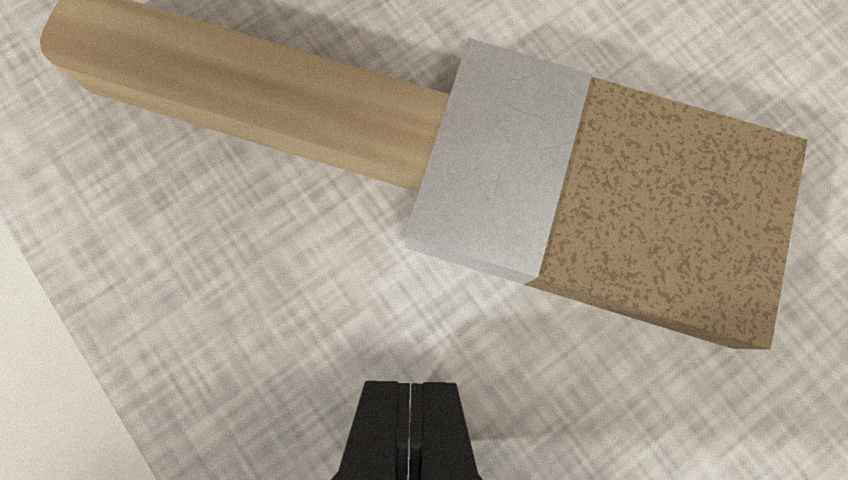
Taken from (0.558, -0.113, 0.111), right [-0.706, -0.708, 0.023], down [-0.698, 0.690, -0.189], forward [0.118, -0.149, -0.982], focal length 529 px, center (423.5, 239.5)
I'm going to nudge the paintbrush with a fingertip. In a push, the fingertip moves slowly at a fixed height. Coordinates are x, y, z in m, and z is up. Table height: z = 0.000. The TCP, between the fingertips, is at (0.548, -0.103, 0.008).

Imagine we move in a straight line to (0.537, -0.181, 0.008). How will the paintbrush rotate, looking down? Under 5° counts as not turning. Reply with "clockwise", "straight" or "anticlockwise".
anticlockwise

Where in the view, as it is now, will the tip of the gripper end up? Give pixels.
(718, 175)

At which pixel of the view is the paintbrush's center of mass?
(466, 154)
